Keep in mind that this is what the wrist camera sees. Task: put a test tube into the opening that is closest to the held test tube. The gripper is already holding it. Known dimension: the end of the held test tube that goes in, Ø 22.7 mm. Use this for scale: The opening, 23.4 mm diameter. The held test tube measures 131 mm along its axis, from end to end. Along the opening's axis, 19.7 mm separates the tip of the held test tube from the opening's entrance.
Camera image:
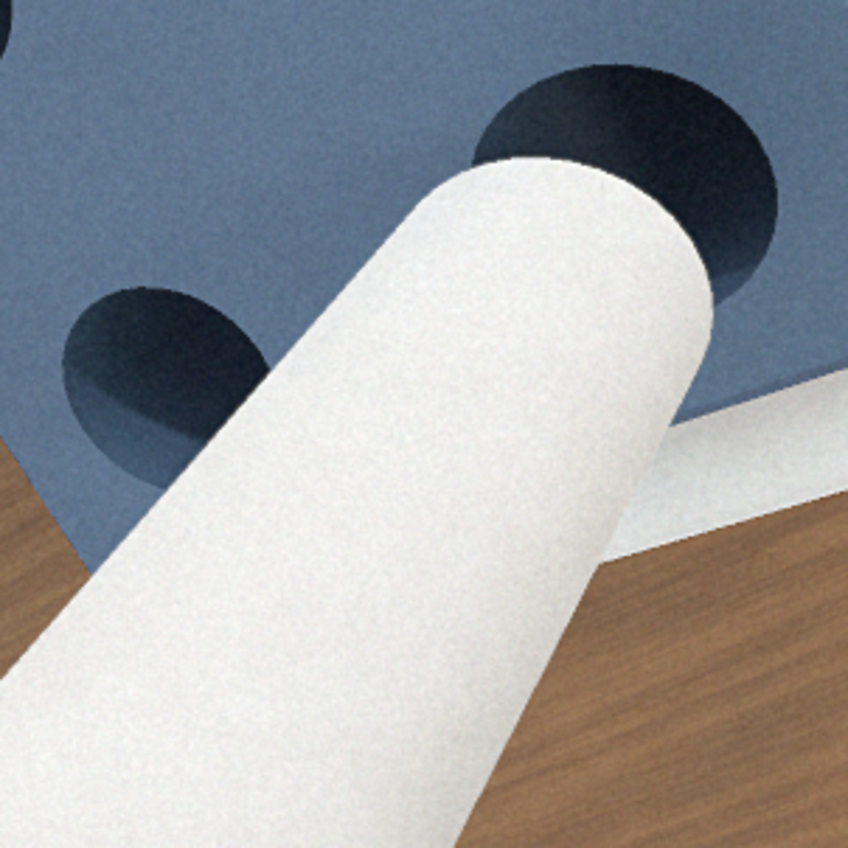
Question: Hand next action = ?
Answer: It's lined up and straight, so push it straight in.
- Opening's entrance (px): (616, 199)
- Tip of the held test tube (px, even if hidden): (546, 294)
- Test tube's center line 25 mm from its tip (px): (441, 447)
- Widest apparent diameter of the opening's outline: 310 px
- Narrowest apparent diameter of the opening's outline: 261 px
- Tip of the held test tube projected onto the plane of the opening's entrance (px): (612, 197)
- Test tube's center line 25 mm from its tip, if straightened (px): (441, 447)
